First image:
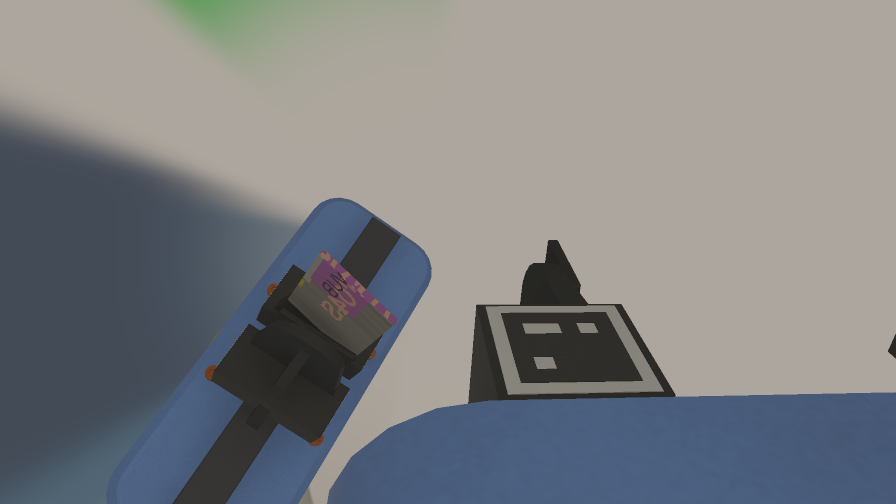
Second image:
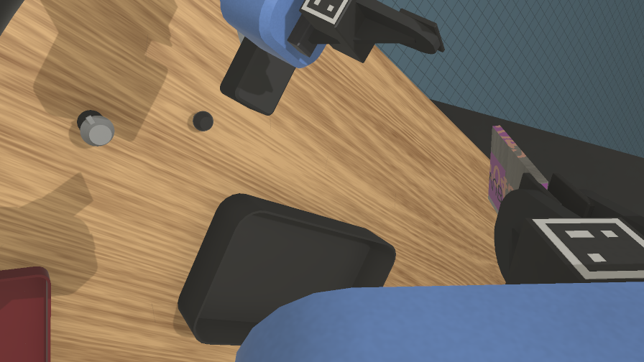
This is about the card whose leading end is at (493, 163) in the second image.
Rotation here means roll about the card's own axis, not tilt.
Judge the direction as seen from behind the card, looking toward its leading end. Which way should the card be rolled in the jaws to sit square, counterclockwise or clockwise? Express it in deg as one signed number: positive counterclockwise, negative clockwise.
-10
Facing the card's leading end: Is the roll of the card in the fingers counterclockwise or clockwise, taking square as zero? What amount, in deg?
10° clockwise
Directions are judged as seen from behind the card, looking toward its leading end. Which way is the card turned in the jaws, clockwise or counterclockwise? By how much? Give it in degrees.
10° counterclockwise
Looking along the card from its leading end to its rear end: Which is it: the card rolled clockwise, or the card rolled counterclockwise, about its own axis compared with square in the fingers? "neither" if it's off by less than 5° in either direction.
clockwise
